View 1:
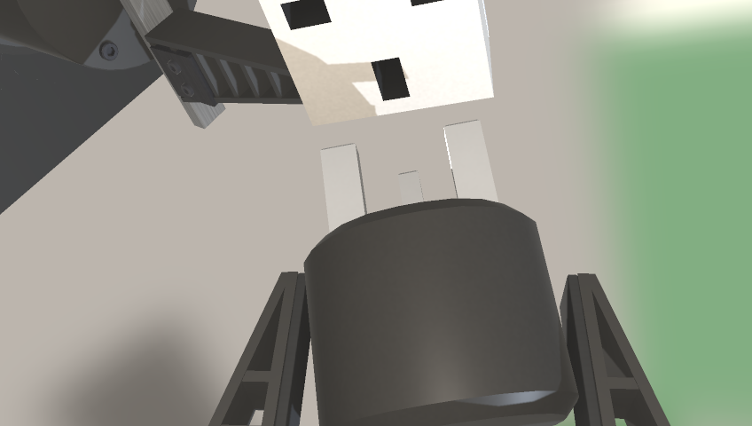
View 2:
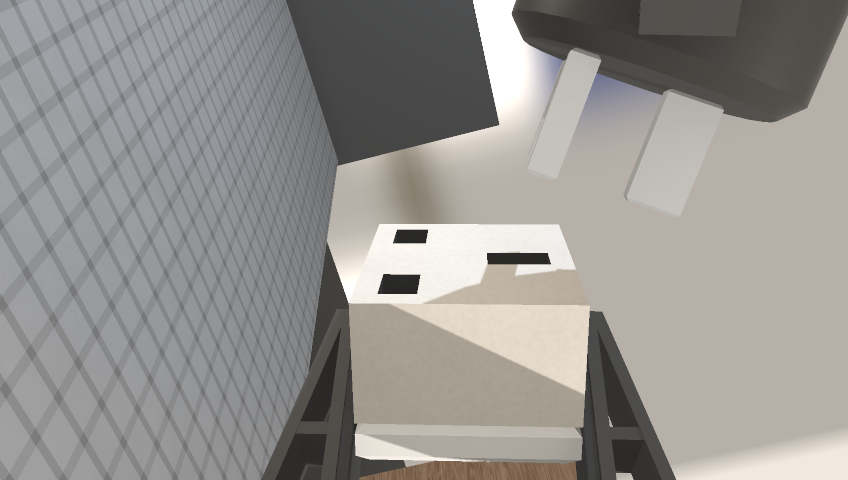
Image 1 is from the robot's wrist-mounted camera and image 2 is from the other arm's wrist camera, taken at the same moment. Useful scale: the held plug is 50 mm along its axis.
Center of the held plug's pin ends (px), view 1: [405, 162]
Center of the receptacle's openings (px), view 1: [381, 46]
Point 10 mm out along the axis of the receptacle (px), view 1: [377, 81]
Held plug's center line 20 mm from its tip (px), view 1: [422, 261]
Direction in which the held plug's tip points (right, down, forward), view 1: [-0.13, -0.91, 0.40]
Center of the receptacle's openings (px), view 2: [468, 258]
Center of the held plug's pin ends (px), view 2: [600, 190]
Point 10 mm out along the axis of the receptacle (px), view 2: [468, 194]
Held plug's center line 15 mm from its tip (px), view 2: [639, 92]
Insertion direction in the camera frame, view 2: [0.01, 0.95, 0.30]
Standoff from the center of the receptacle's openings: 10 mm
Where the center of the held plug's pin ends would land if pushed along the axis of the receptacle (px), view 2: [596, 257]
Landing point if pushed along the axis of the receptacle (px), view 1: [407, 125]

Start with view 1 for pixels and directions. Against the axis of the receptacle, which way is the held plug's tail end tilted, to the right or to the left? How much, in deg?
Right, 11°

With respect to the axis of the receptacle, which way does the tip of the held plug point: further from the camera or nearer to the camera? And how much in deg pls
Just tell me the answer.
Nearer, 17°

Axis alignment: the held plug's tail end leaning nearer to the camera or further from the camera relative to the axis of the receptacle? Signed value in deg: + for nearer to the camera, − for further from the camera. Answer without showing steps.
-17

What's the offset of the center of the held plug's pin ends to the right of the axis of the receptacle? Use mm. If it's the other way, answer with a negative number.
+6

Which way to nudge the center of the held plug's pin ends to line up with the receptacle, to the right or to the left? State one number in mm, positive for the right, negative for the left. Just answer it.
-6

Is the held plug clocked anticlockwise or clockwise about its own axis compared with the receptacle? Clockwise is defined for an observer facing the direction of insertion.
Clockwise

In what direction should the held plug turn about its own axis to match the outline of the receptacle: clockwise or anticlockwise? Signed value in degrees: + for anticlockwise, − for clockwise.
+6

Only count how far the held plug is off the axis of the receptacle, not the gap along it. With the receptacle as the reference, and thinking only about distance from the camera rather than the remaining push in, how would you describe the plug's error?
Further from the camera than the target

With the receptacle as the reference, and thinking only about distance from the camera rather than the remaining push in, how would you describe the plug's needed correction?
Closer to the camera

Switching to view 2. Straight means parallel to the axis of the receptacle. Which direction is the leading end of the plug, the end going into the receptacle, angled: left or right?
left

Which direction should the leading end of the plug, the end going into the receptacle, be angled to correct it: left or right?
right
